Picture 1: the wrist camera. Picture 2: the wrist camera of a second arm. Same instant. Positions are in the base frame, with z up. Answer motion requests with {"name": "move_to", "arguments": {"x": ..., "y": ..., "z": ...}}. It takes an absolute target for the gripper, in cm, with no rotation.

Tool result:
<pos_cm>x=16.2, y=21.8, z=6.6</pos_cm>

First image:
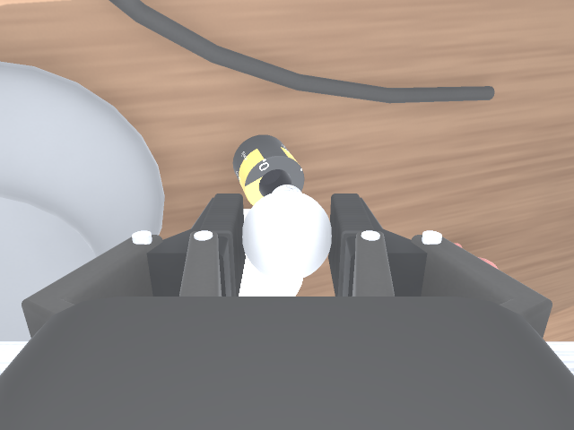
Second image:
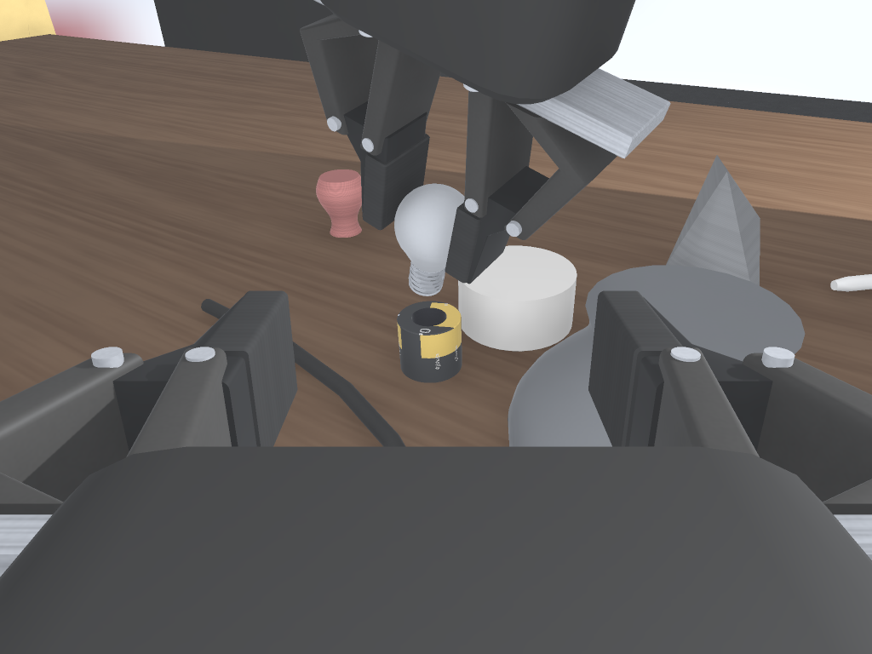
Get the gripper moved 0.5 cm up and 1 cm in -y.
{"name": "move_to", "arguments": {"x": 16.2, "y": 20.8, "z": 7.1}}
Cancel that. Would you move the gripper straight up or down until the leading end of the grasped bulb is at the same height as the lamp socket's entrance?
{"name": "move_to", "arguments": {"x": 16.2, "y": 21.8, "z": 5.0}}
